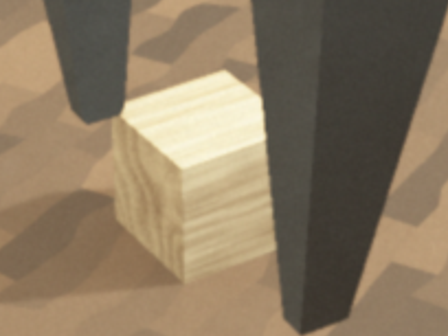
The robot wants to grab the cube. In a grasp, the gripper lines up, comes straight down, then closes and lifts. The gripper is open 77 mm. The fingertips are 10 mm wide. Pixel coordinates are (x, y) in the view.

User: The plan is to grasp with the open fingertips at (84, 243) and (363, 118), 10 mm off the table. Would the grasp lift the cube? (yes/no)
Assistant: yes
